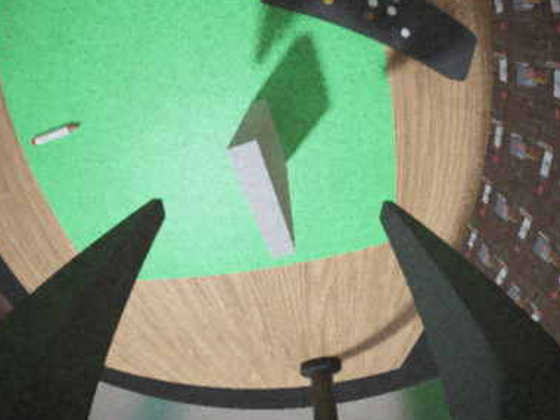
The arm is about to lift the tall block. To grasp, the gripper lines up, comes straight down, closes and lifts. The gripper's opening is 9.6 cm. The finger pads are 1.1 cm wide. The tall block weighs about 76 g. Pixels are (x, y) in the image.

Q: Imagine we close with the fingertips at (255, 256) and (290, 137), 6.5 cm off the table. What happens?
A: A finger catches its edge, and pushes it aside.
